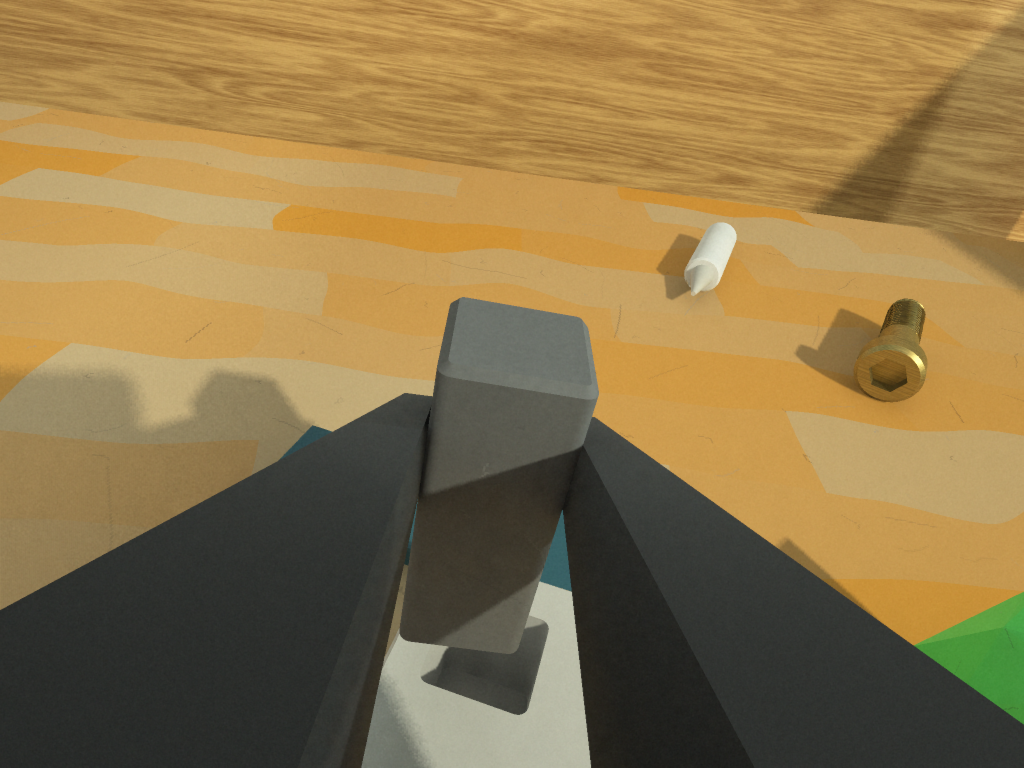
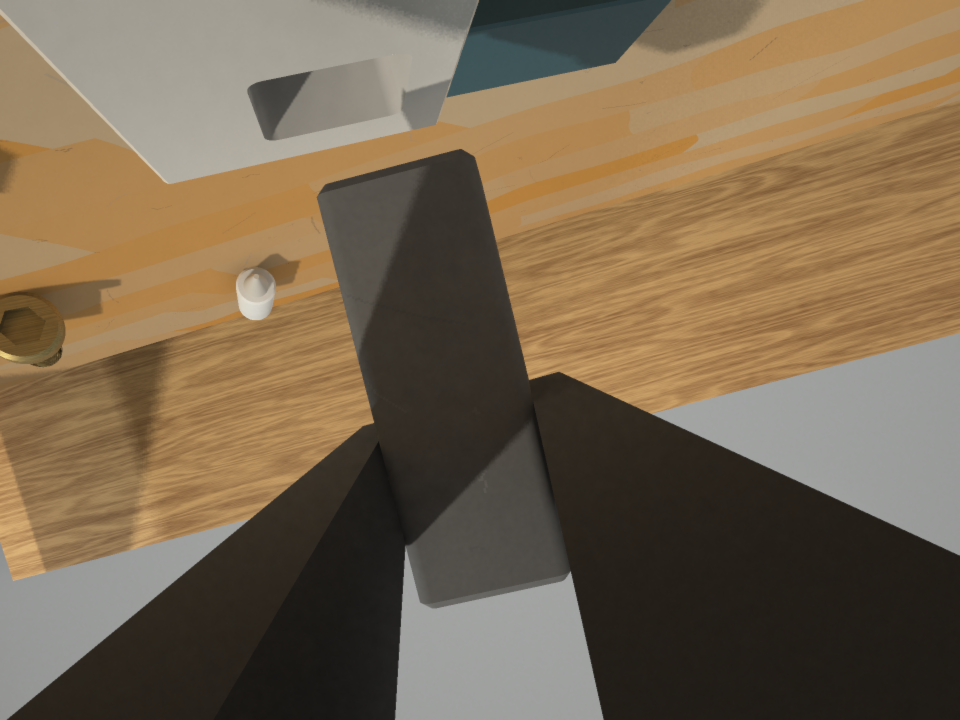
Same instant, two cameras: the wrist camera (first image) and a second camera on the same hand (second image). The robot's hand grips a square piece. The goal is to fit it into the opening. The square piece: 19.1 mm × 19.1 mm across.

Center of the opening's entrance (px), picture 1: [487, 649]
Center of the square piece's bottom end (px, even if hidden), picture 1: [462, 601]
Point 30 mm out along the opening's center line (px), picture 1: [511, 534]
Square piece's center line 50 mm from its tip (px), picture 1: [518, 351]
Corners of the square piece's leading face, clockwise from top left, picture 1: [419, 555], [512, 568], [510, 652], [405, 638]
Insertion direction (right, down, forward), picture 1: [-0.14, 0.81, 0.56]
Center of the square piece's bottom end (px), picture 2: [404, 181]
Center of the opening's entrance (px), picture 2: [333, 100]
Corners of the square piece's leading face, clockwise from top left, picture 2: [322, 184], [462, 148], [472, 178], [356, 207]
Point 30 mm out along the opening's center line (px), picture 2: [399, 330]
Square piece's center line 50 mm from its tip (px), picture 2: [496, 555]
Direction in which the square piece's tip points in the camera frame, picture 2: [-0.24, -0.97, -0.07]
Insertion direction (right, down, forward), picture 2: [-0.27, -0.96, -0.05]
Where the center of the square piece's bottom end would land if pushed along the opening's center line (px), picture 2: [377, 88]
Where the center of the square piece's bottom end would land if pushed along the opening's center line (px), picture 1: [455, 642]
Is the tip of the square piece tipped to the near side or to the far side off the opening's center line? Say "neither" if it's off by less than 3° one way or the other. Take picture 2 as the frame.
neither
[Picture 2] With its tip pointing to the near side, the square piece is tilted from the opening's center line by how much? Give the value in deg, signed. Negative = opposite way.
1
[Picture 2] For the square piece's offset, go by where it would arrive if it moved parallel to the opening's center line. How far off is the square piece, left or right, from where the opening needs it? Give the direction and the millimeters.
6 mm right
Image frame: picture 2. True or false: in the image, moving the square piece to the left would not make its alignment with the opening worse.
True
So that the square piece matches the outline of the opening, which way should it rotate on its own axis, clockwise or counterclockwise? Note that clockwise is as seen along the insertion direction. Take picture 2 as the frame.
Clockwise
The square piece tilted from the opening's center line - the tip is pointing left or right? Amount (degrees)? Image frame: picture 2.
Right, 2°
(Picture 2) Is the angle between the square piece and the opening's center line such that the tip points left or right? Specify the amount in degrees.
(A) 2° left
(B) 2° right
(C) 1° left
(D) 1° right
B
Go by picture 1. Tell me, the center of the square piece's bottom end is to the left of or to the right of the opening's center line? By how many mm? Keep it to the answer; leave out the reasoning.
Left, 6 mm
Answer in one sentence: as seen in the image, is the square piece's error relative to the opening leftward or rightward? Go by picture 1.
Its error is leftward.
